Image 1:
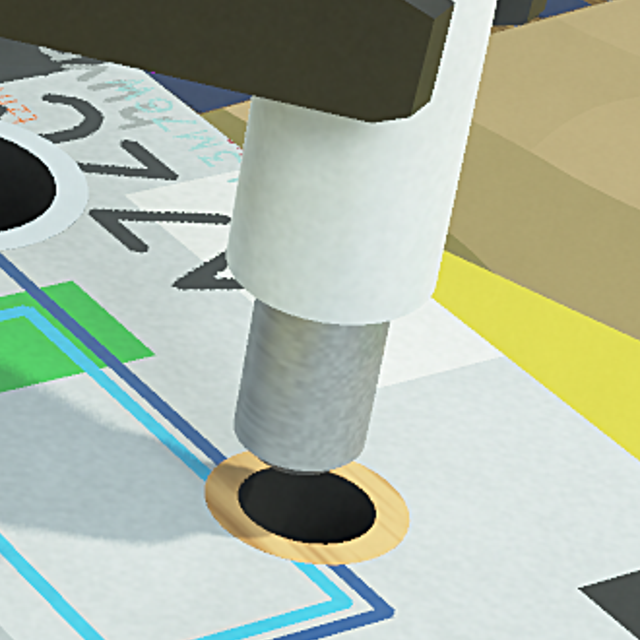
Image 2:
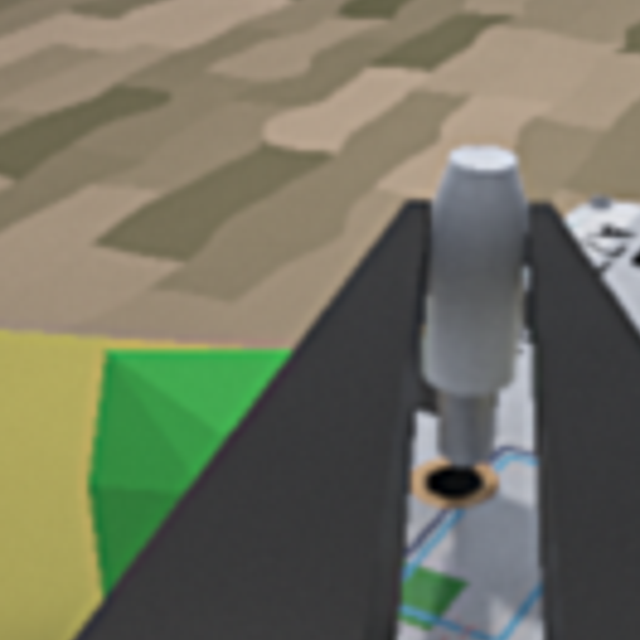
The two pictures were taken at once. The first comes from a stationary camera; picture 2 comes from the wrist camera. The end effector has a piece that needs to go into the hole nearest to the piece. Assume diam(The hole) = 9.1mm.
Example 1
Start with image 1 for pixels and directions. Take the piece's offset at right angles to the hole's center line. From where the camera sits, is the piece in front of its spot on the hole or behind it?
in front
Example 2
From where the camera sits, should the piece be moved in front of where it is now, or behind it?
behind
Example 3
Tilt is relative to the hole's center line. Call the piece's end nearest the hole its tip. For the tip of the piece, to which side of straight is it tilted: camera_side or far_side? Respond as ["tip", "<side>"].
["tip", "far_side"]
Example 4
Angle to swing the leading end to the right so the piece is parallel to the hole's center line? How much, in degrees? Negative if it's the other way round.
-1
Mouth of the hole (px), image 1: (306, 504)
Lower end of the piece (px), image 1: (296, 447)
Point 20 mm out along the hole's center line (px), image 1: (361, 239)
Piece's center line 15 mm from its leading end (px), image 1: (333, 251)
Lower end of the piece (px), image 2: (465, 456)
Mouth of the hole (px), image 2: (454, 482)
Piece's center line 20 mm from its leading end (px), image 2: (472, 334)
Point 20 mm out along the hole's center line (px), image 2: (453, 362)
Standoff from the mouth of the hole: 5.0 mm
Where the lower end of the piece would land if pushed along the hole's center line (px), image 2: (465, 485)
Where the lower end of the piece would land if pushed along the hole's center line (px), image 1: (283, 510)
